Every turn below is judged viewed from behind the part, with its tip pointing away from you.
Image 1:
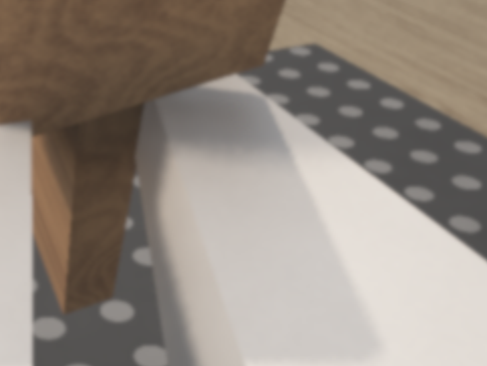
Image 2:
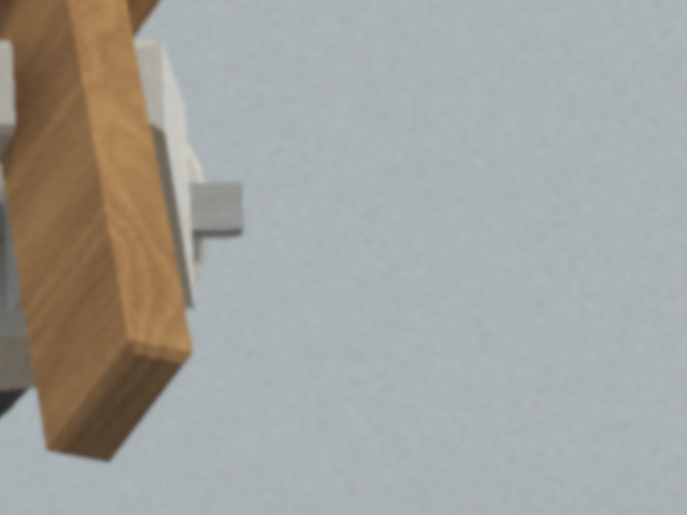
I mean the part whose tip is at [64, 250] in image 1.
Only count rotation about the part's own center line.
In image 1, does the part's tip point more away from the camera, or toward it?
Away
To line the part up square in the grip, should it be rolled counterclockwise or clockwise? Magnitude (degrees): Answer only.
Clockwise, 19°
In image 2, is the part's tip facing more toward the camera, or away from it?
Toward
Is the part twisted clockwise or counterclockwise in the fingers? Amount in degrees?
Counterclockwise, 19°
